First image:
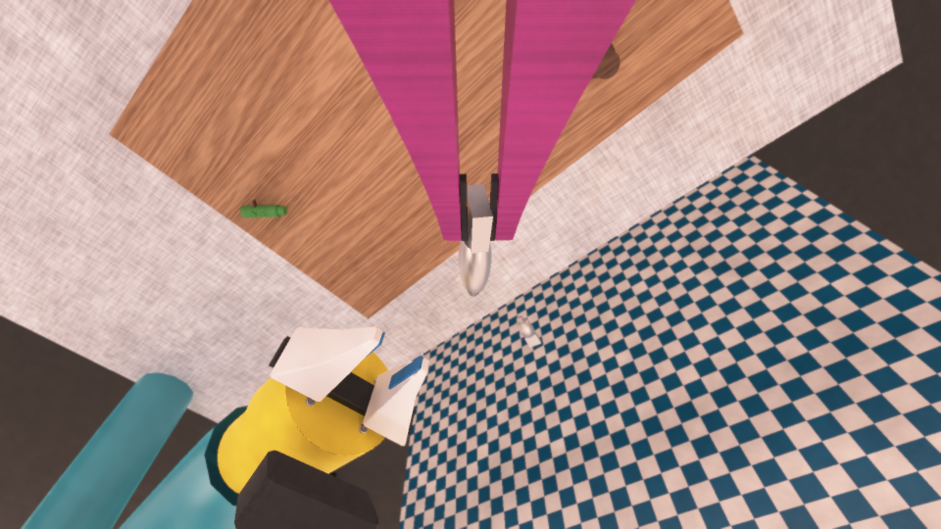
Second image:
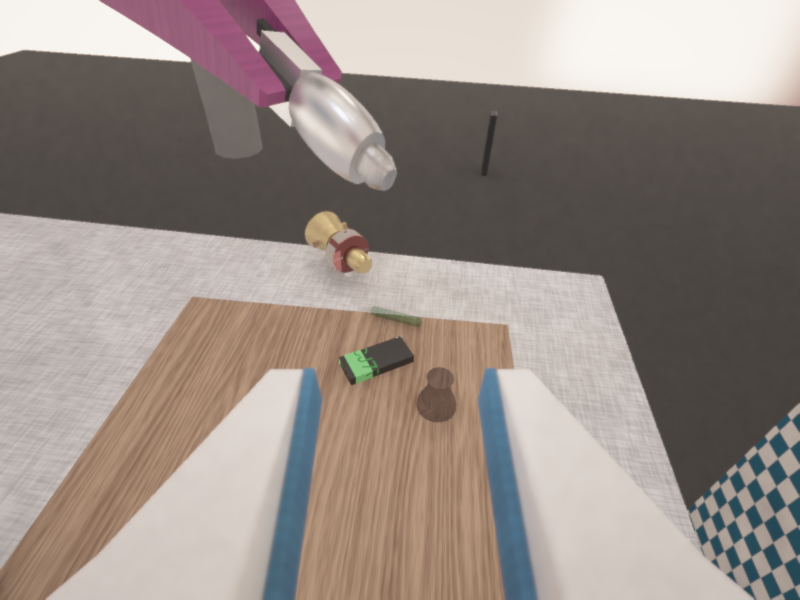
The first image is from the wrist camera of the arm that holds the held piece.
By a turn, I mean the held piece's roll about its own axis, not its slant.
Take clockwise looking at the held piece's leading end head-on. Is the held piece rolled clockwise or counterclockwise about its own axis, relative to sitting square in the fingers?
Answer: clockwise
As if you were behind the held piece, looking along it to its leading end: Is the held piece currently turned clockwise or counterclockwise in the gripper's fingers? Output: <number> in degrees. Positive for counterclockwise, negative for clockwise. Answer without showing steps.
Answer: +10
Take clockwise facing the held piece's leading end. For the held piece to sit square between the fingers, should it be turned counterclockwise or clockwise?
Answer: counterclockwise
